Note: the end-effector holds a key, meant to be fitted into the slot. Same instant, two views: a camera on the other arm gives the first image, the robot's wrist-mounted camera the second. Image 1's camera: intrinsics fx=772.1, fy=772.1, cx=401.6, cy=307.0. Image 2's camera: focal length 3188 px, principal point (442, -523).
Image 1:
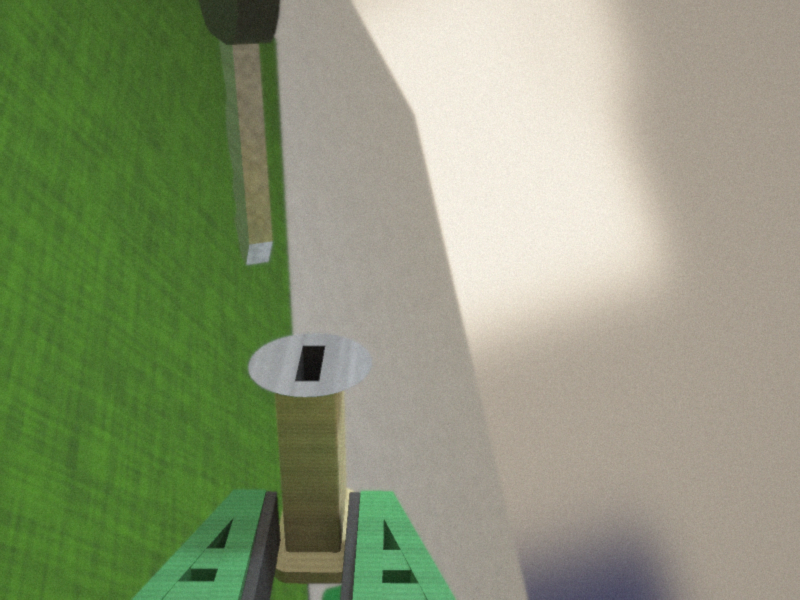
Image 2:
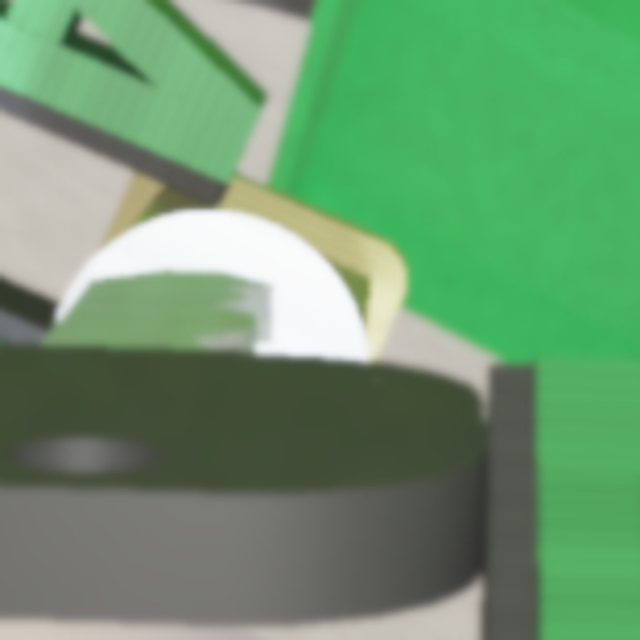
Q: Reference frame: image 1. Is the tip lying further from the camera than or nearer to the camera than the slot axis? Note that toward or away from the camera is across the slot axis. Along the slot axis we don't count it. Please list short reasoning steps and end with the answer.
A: Tip at (254, 259), slot at (310, 363)
Gap along the axis ≈ 12.6 mm
Pushed straight in, it lands at (263, 370)
Its miss has a component of 4.2 px nearer to the camera
Scale that way ≈ 4.93 px/mm
Offset = 4.2 / 4.93 = 0.9 mm
Answer: nearer
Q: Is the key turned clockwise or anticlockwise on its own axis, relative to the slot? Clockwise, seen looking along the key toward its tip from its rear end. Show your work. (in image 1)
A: Across its tip, its midline runs from (243, 260) to (265, 257)
Matched to the slot, that would run from (243, 259) to (266, 259)
So it's rolled about 22° anticlockwise
Answer: anticlockwise
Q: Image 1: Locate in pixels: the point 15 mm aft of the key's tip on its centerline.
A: (242, 101)
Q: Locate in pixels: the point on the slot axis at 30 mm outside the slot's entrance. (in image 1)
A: (297, 70)
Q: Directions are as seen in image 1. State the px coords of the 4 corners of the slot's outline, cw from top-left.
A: (302, 345), (325, 345), (319, 382), (294, 381)
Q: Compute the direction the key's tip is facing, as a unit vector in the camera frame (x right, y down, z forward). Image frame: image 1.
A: [-0.01, 0.89, 0.45]
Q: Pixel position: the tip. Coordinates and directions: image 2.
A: (194, 297)
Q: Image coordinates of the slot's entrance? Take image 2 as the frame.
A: (207, 374)
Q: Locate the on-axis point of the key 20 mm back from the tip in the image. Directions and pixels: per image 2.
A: (143, 397)
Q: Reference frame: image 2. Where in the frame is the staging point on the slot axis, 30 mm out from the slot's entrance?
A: (134, 547)
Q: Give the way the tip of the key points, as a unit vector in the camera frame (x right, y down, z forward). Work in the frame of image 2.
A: [0.00, 0.11, 0.99]
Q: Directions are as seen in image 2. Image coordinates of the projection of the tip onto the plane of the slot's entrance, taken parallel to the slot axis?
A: (218, 249)
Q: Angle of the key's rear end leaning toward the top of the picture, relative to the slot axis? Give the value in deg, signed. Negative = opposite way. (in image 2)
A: 0
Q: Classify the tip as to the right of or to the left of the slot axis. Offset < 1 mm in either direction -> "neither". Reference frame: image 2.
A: neither
